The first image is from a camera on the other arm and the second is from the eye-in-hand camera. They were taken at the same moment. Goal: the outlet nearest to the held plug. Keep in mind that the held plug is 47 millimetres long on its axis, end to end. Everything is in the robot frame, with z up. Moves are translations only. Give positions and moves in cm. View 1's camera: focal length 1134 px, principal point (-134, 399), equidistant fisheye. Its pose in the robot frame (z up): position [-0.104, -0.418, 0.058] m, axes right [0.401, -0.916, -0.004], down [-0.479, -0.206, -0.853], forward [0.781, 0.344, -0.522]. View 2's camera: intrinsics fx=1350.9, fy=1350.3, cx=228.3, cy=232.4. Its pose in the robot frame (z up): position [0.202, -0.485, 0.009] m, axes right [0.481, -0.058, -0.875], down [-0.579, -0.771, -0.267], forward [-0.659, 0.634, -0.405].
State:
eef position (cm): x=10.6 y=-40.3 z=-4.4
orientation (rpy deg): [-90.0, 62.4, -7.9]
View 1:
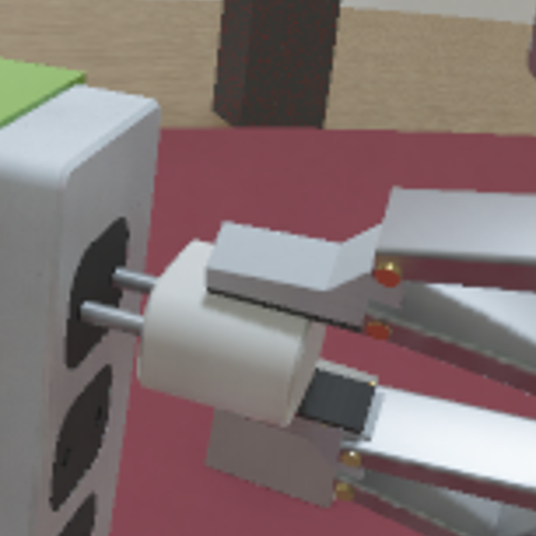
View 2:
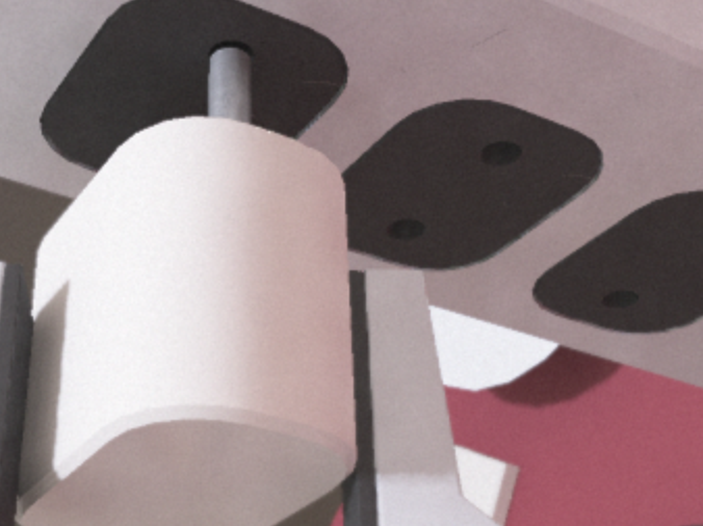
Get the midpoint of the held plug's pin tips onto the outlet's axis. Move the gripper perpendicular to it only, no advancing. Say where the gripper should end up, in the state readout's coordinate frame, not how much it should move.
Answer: x=10.6 y=-40.3 z=-4.4
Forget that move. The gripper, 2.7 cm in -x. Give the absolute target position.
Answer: x=7.9 y=-40.3 z=-4.4
